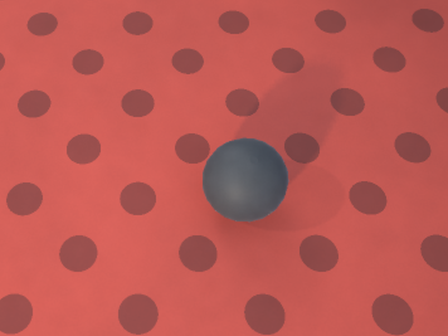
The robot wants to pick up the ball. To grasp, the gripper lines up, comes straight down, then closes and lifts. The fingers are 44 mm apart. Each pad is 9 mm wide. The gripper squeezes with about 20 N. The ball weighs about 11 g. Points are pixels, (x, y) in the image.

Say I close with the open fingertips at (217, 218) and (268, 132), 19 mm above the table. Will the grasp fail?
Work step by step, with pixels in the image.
Way in: clear.
The fingers overlap it by 13 mm from their tips.
Width at the pads: 31 mm
Once gripped, the pads press on it about 10° from head-on.
Weight: about 11 g
Center of mass: (244, 180), 1 mm horizontally from the middle of where it's gripped
The pads can hold that.
Answer: No
